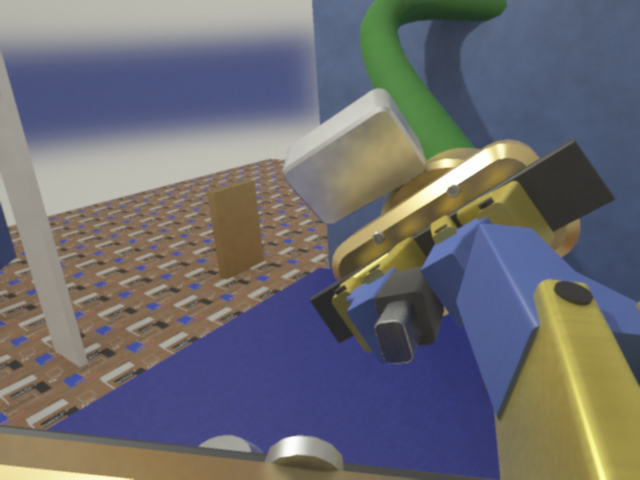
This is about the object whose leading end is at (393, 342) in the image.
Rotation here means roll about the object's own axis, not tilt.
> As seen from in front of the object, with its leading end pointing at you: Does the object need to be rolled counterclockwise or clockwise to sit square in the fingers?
Counterclockwise
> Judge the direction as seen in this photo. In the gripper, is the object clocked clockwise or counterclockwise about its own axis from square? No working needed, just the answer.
Clockwise
